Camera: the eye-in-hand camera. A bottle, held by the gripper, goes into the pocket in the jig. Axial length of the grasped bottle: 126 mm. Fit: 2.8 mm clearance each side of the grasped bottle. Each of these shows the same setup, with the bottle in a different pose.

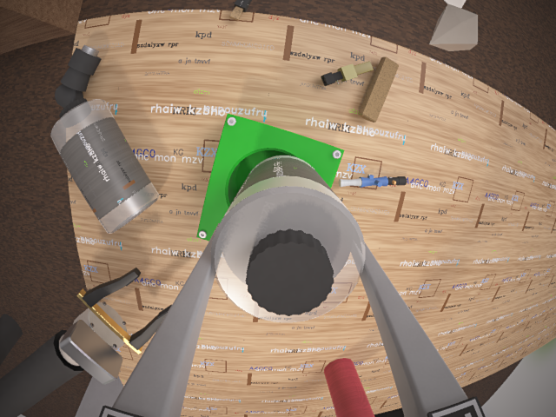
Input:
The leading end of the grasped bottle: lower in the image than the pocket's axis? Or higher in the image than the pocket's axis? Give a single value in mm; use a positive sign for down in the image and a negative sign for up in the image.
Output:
0.6

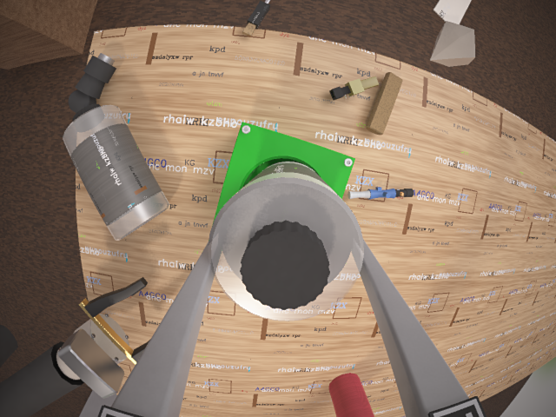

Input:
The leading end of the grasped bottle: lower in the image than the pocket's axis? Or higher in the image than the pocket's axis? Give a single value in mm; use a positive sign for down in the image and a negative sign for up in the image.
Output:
-0.2

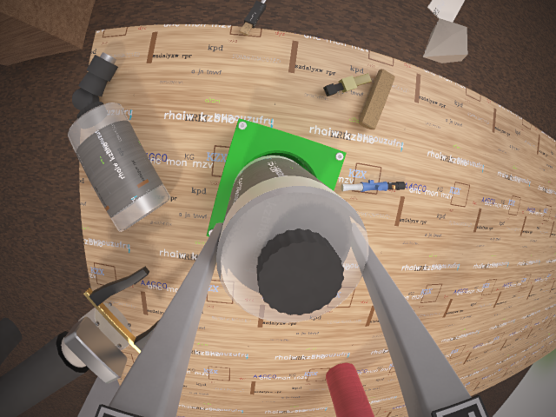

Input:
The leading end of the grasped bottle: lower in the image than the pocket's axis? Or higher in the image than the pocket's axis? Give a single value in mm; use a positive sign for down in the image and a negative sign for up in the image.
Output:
-1.0

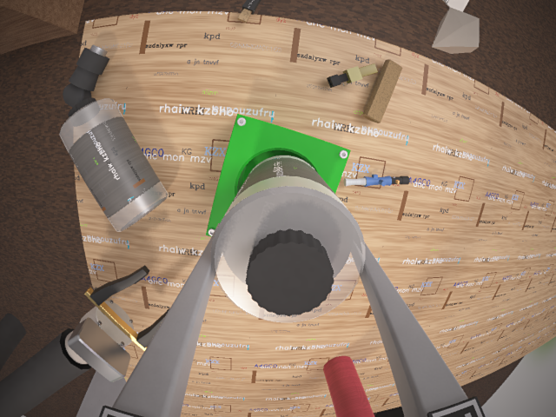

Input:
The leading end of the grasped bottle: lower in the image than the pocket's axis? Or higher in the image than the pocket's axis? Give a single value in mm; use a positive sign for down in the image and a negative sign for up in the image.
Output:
0.3

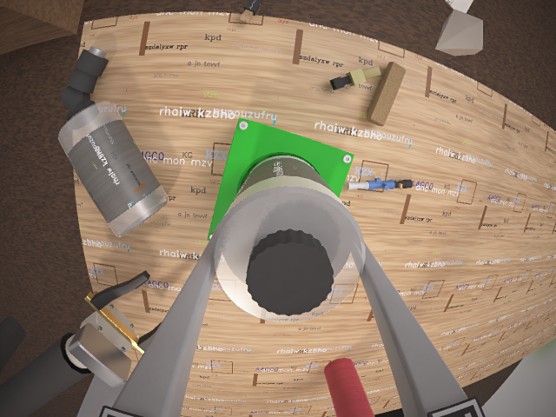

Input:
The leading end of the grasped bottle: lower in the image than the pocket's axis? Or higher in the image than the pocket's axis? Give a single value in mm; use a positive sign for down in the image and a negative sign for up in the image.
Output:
-2.9

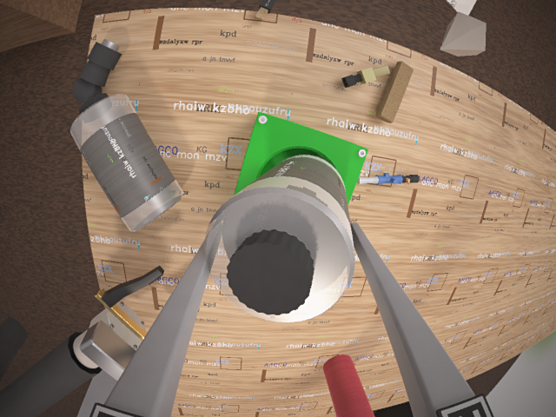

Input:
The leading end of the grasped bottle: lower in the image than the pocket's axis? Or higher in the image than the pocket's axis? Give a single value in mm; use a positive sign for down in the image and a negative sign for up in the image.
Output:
0.9
